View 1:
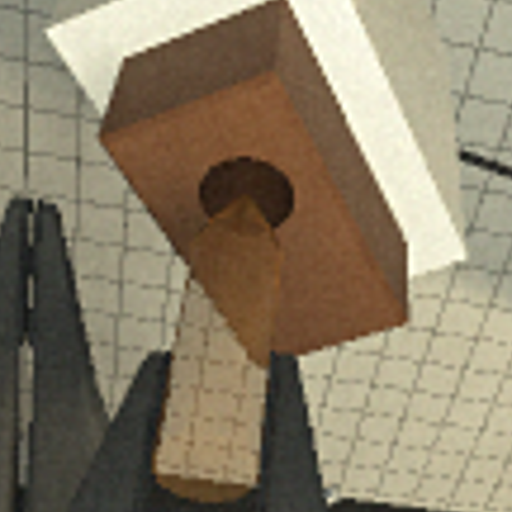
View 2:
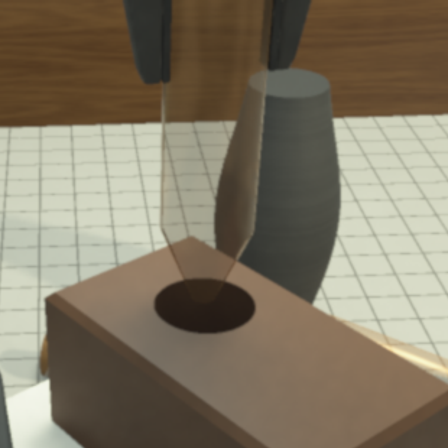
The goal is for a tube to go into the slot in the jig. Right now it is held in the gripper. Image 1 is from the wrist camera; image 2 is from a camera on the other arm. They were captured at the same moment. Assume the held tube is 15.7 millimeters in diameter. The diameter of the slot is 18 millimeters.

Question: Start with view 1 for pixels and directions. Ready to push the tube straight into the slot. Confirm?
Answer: Yes. It's lined up and straight, so slide it straight in.
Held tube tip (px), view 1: (243, 203)
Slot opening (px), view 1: (246, 197)
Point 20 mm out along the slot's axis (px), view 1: (237, 265)
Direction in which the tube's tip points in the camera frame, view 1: [0.00, -0.69, 0.73]
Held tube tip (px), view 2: (203, 297)
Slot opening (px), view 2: (204, 304)
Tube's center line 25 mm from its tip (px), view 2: (209, 166)
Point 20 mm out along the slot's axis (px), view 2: (209, 203)
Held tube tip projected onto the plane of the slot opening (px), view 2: (202, 305)
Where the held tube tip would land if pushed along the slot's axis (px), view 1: (244, 198)
